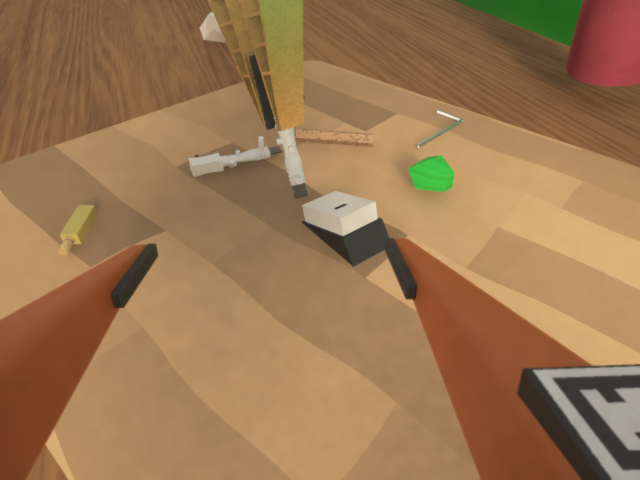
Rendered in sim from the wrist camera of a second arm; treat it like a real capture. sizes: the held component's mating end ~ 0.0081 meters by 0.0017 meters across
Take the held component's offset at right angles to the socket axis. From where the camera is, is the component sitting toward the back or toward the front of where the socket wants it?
back
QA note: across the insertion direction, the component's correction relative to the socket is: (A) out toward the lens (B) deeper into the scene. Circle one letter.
A
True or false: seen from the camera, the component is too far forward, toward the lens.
False
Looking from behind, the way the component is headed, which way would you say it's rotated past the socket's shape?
Clockwise.
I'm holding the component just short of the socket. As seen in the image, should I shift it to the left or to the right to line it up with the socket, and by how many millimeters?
To the right, 21.1 mm
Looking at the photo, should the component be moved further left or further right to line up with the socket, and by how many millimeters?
Further right, 21.1 mm
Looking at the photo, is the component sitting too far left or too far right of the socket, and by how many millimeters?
Too far left, 21.1 mm
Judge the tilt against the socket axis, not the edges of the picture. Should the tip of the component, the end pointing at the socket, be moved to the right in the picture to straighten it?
No
